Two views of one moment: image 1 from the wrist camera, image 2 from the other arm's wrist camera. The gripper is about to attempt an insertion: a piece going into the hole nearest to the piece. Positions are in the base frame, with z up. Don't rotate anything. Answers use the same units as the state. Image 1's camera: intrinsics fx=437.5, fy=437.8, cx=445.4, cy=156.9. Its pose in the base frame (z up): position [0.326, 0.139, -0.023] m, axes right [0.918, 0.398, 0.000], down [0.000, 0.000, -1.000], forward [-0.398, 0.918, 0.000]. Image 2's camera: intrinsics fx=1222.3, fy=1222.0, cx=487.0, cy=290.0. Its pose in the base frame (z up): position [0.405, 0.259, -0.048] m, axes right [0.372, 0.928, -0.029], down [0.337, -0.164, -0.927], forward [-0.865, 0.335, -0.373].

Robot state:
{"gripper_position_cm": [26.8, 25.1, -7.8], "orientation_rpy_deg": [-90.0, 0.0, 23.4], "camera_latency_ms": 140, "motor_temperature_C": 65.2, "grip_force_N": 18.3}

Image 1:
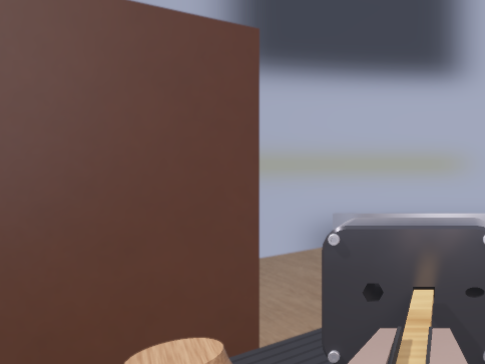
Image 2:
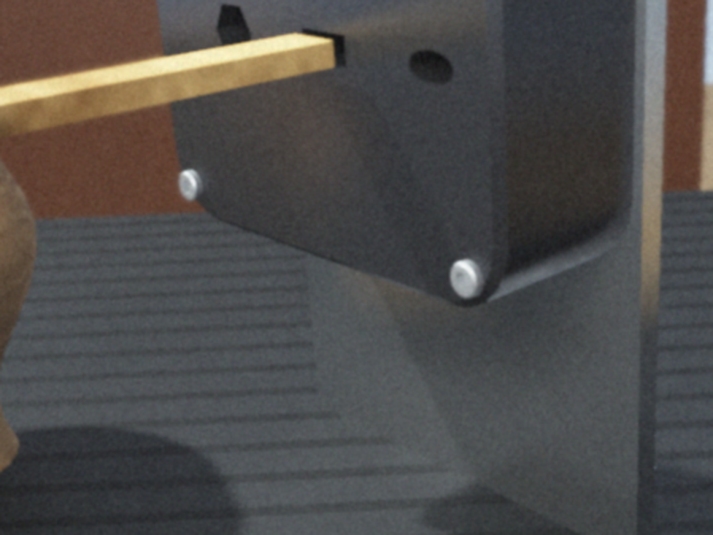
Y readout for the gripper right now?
25.1 cm
